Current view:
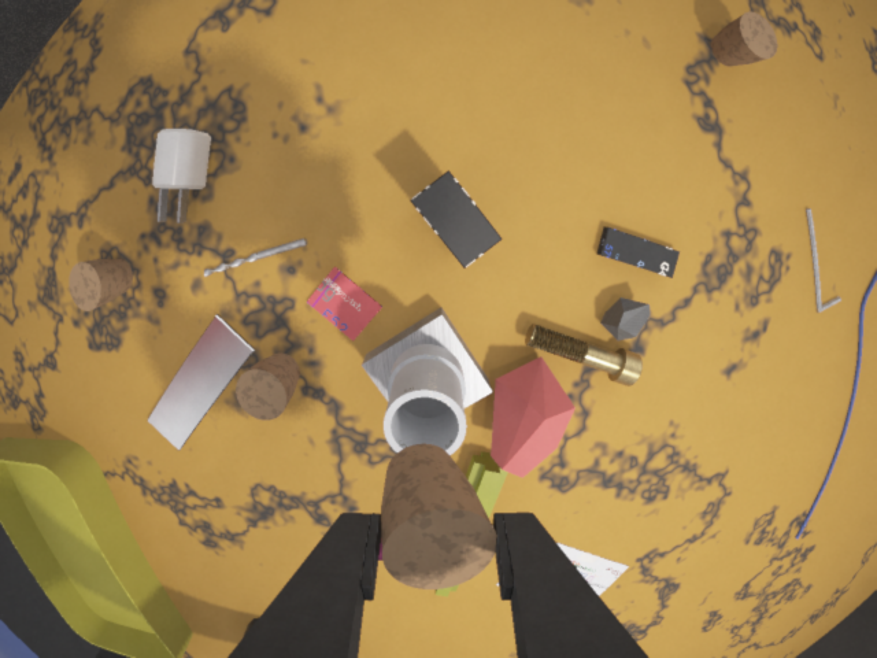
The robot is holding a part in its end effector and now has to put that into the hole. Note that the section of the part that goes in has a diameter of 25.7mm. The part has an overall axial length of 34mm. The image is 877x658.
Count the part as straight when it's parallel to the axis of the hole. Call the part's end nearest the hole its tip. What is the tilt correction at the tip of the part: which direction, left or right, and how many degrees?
Right, 9.5°

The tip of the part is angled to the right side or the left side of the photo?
It is angled to the left side.

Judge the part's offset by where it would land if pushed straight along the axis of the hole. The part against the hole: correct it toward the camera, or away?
away

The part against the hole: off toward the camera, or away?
toward the camera

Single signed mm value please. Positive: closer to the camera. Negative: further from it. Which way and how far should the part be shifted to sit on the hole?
-7.4
